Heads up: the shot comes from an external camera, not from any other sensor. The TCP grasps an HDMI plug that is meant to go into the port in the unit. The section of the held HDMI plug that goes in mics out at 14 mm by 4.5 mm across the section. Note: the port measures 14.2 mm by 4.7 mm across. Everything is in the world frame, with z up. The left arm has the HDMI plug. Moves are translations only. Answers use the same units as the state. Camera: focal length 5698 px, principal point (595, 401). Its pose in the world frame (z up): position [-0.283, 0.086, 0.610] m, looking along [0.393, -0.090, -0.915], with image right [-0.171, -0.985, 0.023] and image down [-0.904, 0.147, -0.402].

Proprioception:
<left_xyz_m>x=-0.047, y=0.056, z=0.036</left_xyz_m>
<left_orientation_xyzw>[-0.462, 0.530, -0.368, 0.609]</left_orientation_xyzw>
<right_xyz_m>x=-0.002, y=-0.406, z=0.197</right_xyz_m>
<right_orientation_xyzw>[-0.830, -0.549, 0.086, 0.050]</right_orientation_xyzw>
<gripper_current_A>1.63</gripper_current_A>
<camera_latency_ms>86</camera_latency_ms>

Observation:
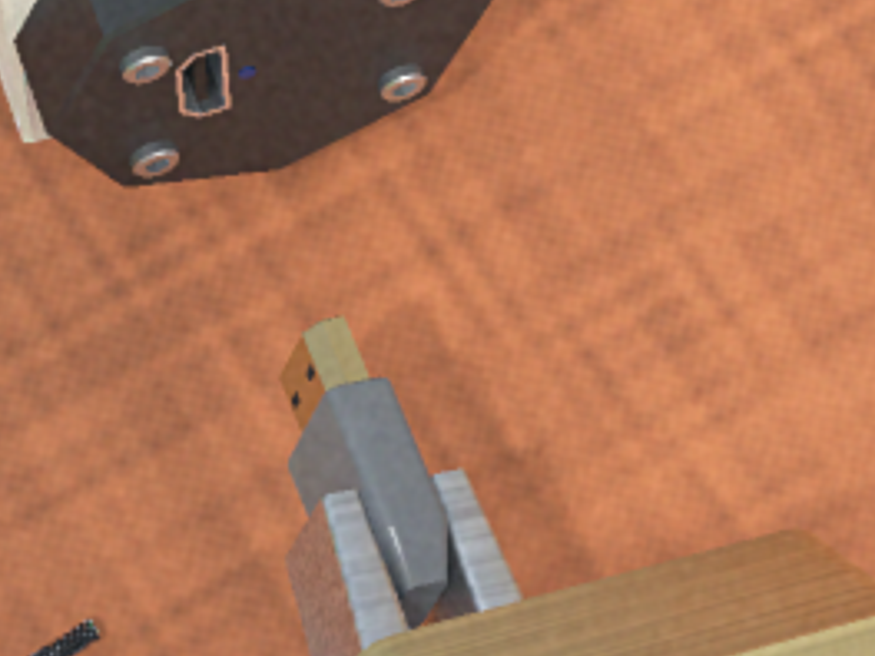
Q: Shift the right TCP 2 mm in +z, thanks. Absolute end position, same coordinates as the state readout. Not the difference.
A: x=-0.002, y=-0.406, z=0.199

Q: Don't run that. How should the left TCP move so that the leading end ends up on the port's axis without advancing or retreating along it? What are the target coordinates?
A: x=-0.047, y=0.057, z=0.036
